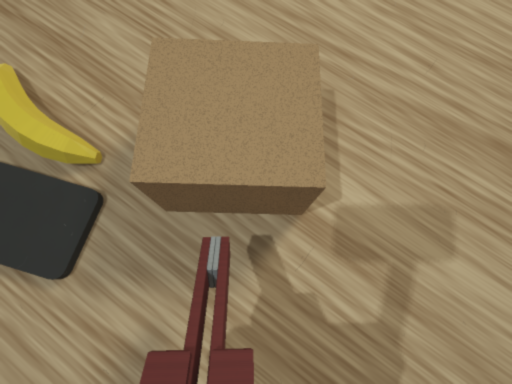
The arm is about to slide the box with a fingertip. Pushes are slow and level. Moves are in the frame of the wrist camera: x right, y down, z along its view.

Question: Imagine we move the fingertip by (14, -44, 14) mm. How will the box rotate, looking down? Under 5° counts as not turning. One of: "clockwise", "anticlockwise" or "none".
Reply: anticlockwise

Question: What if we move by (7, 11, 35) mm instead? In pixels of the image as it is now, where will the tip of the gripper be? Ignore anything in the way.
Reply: (235, 252)

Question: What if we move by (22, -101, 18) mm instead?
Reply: (257, 70)

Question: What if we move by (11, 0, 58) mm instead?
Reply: (242, 230)

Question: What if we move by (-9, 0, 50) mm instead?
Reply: (214, 232)

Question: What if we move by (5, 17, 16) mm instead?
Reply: (229, 269)

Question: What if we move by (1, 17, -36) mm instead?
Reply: (206, 305)

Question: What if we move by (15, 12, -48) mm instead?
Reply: (241, 304)

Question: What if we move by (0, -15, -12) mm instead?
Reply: (213, 220)
